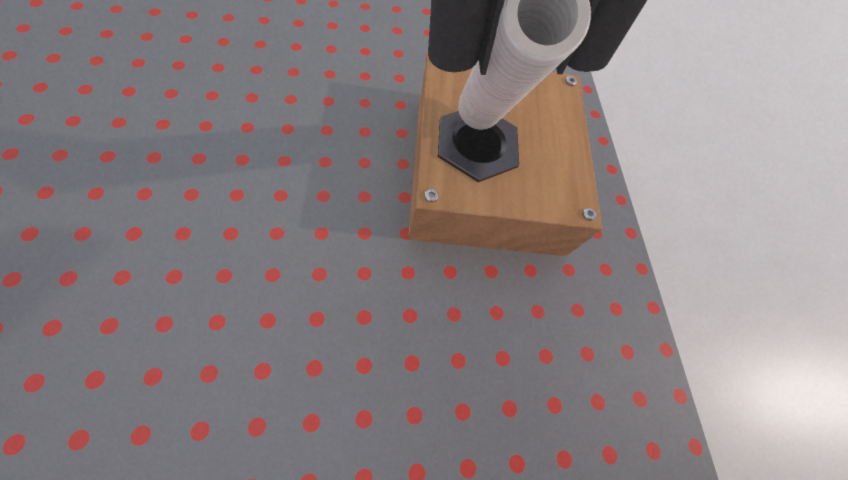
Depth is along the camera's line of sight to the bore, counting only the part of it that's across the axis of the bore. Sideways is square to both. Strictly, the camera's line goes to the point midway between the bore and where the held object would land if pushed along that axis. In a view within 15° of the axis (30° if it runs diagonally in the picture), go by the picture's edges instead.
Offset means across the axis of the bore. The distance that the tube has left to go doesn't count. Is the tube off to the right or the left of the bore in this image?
The left

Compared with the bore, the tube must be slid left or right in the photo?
Right

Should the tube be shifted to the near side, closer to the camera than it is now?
Yes

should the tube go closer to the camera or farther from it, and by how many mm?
closer to the camera, 10.3 mm

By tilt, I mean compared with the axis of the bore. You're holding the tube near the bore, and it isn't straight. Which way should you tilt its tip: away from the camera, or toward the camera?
toward

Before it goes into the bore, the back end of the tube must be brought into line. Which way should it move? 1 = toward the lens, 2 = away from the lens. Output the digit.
2

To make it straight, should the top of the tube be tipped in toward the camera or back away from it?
It should be tipped 29 degrees back away from the camera.
